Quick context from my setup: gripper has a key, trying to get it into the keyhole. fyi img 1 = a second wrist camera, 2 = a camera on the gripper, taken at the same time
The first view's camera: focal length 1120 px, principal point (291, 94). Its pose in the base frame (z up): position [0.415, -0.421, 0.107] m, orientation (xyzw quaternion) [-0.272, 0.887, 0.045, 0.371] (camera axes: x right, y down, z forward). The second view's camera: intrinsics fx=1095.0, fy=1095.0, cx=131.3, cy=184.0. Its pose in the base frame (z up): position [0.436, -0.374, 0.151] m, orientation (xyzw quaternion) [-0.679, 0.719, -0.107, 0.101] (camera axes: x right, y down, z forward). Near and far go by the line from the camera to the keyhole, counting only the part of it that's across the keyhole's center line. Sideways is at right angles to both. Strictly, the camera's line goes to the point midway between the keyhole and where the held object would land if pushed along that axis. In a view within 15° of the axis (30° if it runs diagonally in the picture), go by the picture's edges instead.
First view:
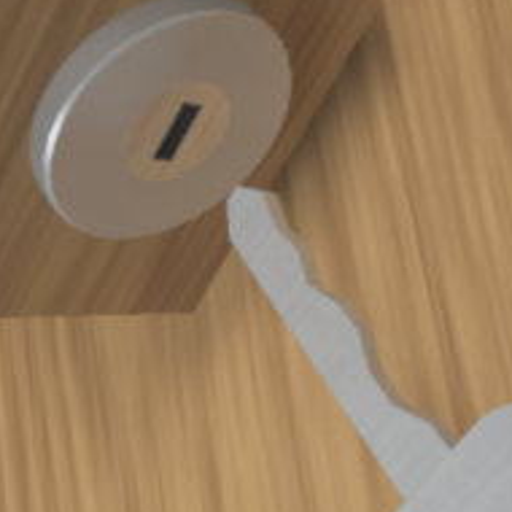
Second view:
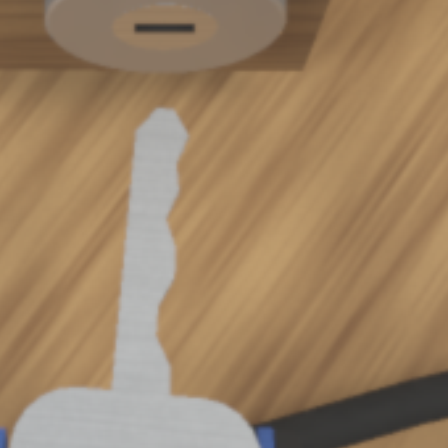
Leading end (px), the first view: (238, 194)
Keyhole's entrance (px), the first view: (177, 132)
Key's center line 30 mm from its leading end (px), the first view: (420, 452)
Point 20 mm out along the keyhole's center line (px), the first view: (286, 264)
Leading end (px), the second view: (165, 111)
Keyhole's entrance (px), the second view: (164, 27)
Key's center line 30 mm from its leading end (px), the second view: (142, 373)
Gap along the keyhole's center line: 10 mm
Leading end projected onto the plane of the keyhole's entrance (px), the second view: (164, 32)
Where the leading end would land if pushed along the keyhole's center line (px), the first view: (187, 133)
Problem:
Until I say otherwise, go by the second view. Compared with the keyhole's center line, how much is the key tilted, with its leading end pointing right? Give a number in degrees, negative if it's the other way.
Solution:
5.0
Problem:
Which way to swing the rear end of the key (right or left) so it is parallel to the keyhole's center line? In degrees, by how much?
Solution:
Right, 5.0 degrees
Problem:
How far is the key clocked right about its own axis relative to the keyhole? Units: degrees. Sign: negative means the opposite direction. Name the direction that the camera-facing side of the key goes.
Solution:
0.0
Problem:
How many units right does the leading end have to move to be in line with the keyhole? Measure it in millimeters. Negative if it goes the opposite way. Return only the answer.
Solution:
0
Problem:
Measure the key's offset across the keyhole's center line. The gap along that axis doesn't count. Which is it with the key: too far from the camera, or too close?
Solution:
Too far from the camera, 1 mm.
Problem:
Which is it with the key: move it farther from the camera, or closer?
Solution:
Move it closer to the camera, 1 mm.
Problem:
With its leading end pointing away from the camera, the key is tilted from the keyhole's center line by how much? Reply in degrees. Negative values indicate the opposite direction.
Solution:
-0.1
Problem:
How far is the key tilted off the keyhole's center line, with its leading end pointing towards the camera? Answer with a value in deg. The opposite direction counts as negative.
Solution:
0.1
